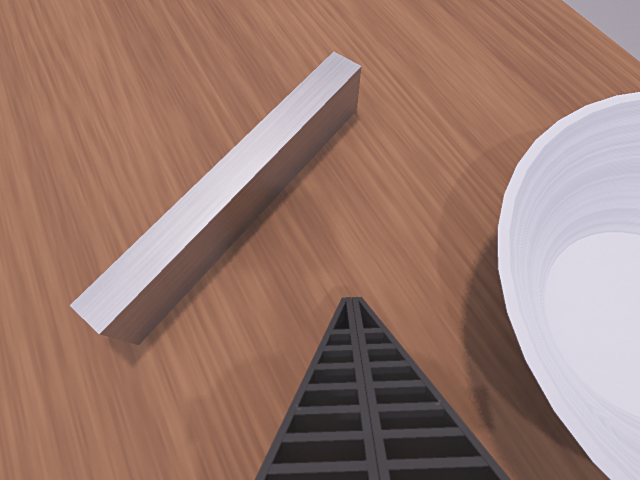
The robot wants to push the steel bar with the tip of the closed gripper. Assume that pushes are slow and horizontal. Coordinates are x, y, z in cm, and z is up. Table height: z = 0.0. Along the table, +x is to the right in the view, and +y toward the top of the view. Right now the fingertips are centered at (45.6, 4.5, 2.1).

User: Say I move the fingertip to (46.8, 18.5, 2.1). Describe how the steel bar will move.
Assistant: It slides along with almost no turn.

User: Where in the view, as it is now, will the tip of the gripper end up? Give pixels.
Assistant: (366, 40)

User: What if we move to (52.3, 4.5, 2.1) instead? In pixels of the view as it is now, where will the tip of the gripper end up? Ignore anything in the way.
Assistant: (539, 311)
